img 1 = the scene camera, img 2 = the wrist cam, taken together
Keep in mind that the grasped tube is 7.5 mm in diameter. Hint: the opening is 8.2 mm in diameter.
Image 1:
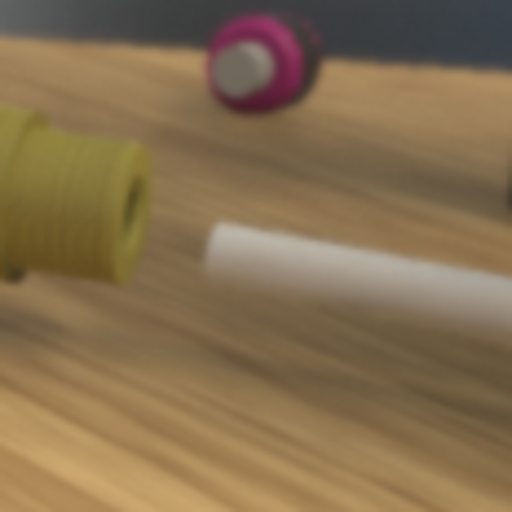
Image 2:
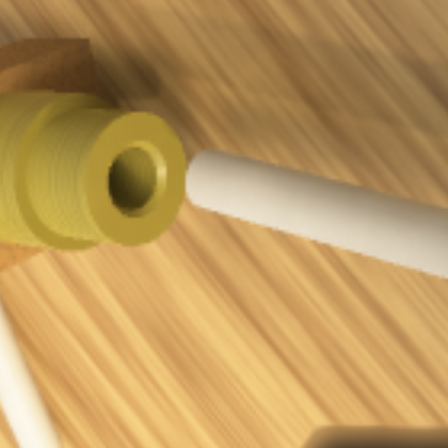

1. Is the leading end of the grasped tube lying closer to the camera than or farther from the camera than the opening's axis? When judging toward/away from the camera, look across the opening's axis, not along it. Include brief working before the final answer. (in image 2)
Image 2: tip at [207, 177], opening at [137, 179]
Image 1: tip at [216, 254], opening at [133, 215]
Let g be the gap along the axis, d the offset away from image 2's camera, and s the offset downward in image 2
s ≈ -1.1 mm
In image 2 it looks 8.9 mm out along the axis: 0.62 g + 0.79 d = 8.9
In image 1 it looks 10.7 mm out along the axis: 0.97 g - 0.06 d - 0.23 s = 10.7
Solving: g = 10.9 mm, d = 2.7 mm
=> farther
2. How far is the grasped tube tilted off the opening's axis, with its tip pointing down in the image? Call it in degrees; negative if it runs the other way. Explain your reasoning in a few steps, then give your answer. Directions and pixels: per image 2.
Tip at [207, 177]
30 mm back along its center line: [381, 225]
If it were straight, that would be at [376, 195]
The difference has a component of 28.7 px down in the image
At about 8.78 px/mm, that's 28.7 / 8.78 = 3.3 mm
Its rear end leans asin(3.3 / 30) = 6° that way, so its tip points up in the image
=> -6
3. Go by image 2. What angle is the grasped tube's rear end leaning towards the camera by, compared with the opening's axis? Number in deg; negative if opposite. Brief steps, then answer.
If it were straight, the grasped tube would be seen about 41° from end-on
It's seen about 44° from end-on
Its rear end leans 44 - 41 = 3° farther from the camera, so its tip points closer to the camera
=> -3
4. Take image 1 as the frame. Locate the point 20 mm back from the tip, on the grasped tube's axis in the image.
[372, 284]
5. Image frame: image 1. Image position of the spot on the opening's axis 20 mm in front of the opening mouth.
[292, 241]
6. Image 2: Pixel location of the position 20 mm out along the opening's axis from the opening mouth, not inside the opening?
[236, 190]
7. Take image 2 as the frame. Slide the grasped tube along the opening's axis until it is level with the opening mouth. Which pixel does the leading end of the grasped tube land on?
[154, 172]
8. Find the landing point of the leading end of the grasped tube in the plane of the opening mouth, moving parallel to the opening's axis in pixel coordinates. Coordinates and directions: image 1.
[130, 240]
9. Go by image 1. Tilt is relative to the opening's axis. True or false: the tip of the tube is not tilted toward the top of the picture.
False
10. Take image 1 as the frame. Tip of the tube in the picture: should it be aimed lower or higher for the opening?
lower
